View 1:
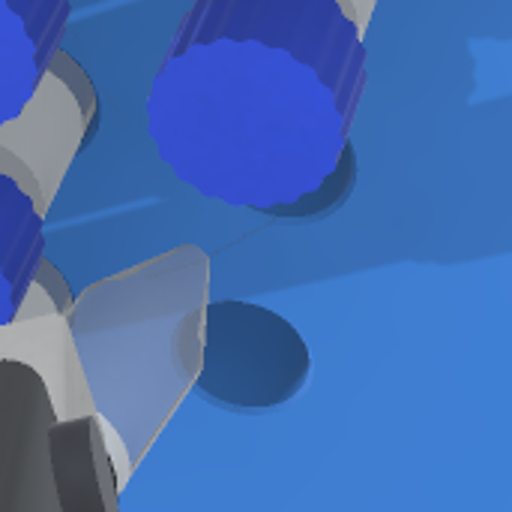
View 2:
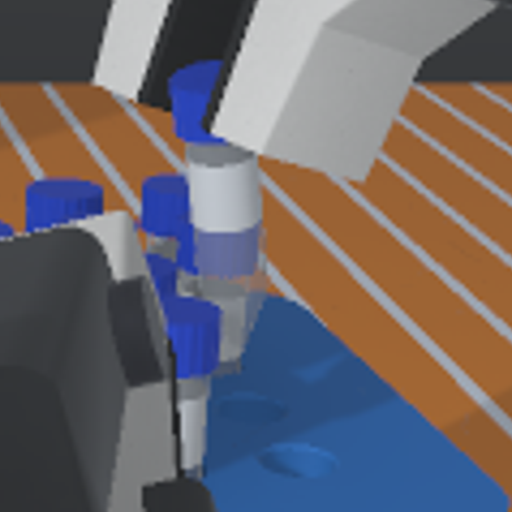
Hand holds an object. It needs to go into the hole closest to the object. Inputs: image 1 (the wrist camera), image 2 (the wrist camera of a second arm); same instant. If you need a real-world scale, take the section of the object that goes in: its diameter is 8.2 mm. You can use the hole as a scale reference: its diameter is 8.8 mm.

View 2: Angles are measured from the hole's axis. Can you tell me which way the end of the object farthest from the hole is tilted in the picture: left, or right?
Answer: Left
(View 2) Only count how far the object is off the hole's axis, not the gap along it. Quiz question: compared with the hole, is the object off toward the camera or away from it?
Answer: Toward it
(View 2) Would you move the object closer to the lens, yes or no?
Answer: No
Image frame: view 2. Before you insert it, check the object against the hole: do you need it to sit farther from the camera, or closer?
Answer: Farther
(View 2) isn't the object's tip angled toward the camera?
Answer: no
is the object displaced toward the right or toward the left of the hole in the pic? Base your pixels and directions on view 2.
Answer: toward the left
